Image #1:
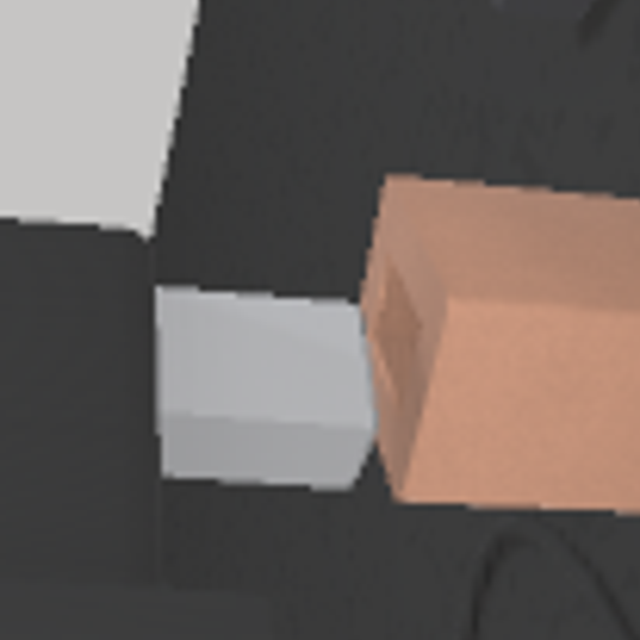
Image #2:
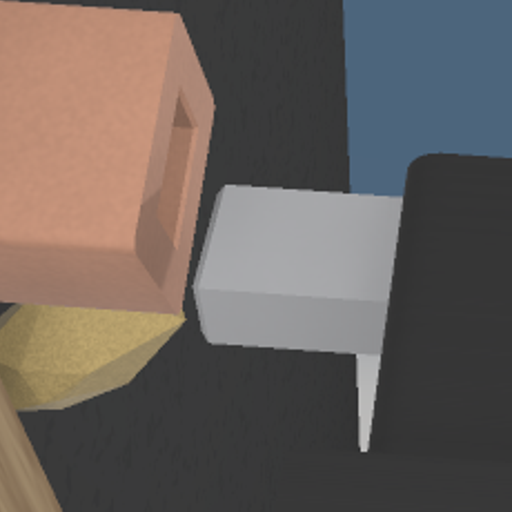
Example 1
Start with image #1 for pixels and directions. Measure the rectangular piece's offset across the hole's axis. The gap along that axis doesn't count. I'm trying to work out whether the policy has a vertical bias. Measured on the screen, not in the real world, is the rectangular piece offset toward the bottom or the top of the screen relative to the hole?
Bottom
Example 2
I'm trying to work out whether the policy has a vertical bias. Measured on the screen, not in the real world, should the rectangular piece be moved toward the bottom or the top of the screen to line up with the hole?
Top
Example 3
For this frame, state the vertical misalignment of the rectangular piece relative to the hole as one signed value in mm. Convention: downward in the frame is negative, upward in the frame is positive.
-5.8 mm
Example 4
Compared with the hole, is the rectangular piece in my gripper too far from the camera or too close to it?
It's too close to the camera.
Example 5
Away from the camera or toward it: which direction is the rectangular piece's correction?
Away from the camera.
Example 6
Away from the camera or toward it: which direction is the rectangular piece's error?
Toward the camera.
